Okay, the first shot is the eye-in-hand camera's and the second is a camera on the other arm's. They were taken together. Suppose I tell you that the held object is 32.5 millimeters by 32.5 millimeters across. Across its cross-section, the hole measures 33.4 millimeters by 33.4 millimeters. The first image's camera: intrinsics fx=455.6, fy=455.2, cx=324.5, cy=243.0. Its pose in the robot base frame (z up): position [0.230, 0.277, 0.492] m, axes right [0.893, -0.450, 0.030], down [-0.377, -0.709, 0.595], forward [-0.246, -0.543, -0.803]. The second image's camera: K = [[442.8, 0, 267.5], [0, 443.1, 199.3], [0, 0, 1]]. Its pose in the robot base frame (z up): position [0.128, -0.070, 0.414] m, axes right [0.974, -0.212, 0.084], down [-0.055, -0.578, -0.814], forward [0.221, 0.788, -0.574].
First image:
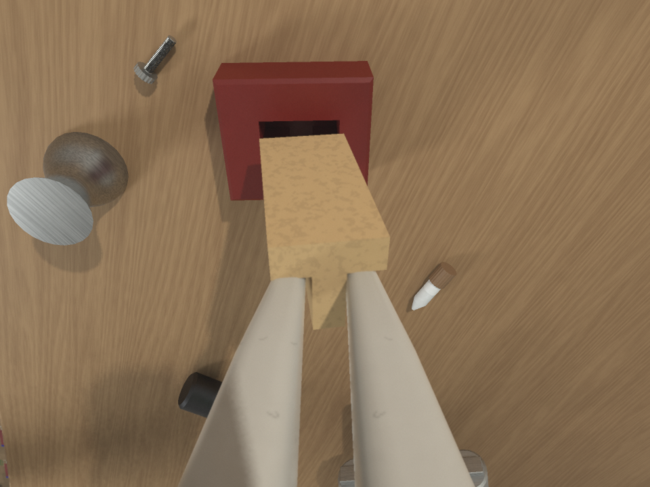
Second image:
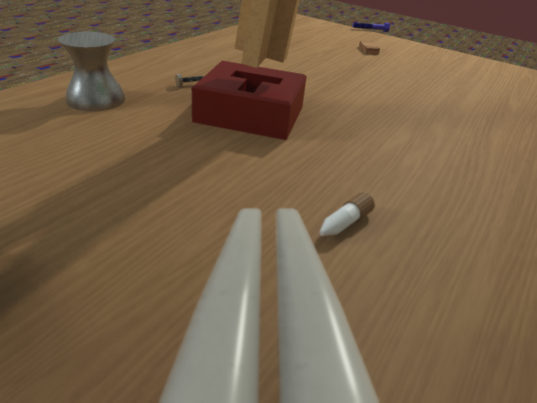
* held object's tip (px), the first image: (303, 174)
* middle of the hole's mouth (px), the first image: (300, 157)
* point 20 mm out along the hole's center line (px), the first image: (300, 180)
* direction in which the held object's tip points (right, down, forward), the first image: [-0.15, -0.59, 0.79]
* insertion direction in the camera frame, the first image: [-0.03, -0.60, 0.80]
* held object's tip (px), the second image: (256, 58)
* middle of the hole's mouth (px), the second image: (252, 82)
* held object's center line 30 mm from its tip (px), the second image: (265, 8)
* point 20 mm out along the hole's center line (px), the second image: (254, 51)
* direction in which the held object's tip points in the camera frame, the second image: [-0.20, 0.78, 0.59]
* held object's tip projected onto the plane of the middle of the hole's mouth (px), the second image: (254, 82)
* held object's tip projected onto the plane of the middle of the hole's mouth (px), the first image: (303, 156)

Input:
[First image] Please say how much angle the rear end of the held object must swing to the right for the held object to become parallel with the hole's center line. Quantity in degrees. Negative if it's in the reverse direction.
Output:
-7

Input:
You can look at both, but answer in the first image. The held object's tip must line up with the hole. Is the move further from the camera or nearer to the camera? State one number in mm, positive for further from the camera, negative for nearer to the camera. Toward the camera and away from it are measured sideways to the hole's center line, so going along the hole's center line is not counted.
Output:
0.6
